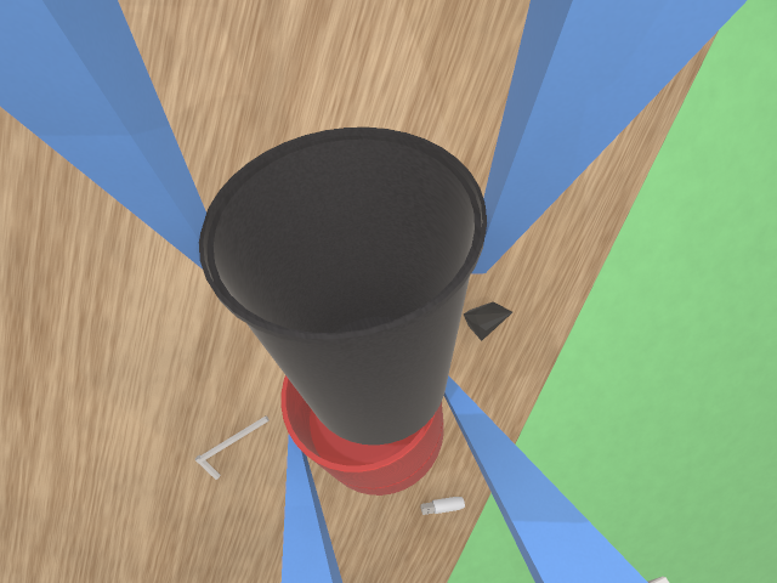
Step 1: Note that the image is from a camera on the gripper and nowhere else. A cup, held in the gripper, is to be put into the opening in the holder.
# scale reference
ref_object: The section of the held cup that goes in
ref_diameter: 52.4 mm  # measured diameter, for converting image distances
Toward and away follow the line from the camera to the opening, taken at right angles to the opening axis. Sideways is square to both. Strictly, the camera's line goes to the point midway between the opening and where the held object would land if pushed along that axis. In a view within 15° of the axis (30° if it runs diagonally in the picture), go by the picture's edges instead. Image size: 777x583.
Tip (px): [376, 374]
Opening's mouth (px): [358, 386]
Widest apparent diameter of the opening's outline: 153 px
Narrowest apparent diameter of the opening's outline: 140 px
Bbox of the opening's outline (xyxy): [286, 320, 434, 465]
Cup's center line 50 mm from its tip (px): [360, 299]
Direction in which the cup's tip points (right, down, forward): [0.07, 0.58, 0.81]
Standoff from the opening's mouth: 4.0 mm
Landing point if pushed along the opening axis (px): [377, 378]

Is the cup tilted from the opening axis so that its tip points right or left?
Left

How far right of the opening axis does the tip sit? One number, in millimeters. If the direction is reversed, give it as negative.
7.9

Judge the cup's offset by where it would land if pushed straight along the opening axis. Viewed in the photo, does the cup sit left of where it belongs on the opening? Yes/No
No

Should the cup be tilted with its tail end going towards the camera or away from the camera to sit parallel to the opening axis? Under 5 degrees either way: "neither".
neither

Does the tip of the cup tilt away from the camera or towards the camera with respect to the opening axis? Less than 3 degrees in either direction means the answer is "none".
none

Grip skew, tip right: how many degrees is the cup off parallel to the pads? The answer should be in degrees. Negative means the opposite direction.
5
